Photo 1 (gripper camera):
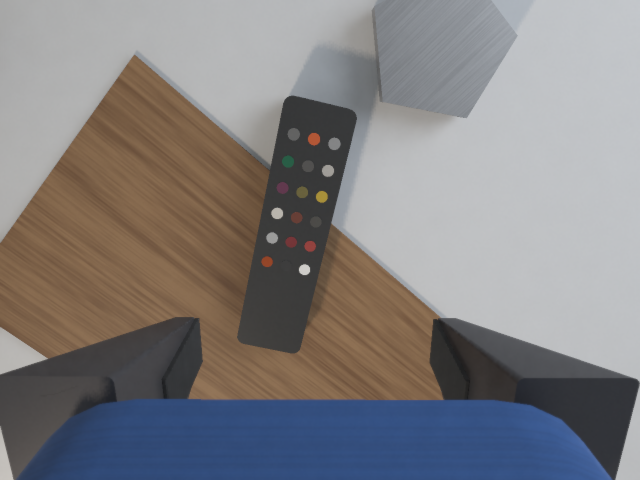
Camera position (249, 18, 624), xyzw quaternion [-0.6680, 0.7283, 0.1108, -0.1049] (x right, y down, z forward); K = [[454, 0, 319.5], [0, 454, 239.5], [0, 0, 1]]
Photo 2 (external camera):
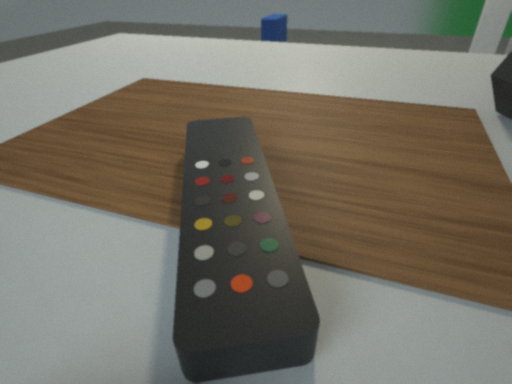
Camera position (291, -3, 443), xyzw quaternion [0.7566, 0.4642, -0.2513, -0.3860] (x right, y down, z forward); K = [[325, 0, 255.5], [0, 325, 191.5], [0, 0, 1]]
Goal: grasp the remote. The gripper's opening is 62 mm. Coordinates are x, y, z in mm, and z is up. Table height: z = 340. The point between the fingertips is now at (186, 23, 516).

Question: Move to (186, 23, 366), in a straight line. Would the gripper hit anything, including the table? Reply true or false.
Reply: false

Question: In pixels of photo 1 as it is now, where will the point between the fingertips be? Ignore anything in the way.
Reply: (317, 209)

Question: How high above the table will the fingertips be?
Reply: 26 mm

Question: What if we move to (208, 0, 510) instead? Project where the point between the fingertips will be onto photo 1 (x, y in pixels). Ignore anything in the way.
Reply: (398, 249)

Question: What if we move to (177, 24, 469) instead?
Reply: (317, 298)

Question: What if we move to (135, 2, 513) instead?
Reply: (400, 475)

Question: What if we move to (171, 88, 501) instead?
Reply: (114, 375)

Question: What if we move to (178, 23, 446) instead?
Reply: (318, 272)

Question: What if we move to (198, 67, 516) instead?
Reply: (147, 312)

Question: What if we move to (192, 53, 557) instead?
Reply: (152, 440)
